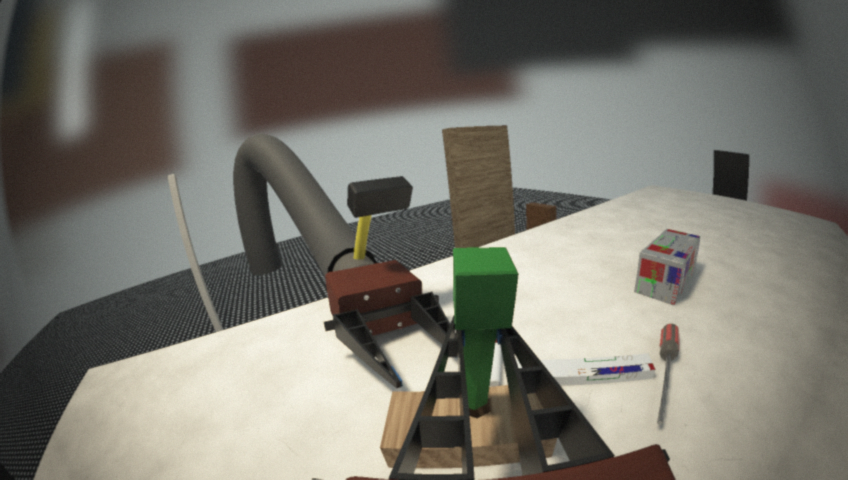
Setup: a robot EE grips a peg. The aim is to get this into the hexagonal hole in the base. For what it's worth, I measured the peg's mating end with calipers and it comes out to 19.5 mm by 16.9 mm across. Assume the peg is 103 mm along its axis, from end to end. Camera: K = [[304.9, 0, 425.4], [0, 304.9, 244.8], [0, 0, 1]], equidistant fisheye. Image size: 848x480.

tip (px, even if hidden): (473, 399)
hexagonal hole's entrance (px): (476, 406)
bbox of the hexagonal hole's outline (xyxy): [462, 395, 490, 417]
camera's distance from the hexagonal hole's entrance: 21.3 cm
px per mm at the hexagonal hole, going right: 1.5
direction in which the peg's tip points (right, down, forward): [0.04, 0.92, 0.40]
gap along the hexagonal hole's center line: 0.007 m
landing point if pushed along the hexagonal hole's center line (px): (473, 406)
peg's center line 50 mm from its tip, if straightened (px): (469, 340)

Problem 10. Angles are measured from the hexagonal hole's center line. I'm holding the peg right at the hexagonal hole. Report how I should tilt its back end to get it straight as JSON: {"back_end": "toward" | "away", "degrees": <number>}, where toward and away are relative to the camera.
{"back_end": "away", "degrees": 5}

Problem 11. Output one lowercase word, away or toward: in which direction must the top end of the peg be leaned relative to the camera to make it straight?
away

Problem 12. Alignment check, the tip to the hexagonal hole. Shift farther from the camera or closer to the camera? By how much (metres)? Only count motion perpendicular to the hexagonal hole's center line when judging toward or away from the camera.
0.000 m

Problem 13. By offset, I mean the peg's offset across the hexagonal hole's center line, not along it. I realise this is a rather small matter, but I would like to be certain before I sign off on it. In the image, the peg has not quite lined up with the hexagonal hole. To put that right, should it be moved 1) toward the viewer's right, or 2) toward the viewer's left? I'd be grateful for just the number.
1

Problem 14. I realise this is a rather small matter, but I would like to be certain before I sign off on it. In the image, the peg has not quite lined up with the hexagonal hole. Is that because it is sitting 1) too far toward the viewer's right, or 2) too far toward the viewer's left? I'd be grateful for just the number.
2

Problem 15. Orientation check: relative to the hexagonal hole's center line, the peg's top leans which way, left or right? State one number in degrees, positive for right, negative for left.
+5
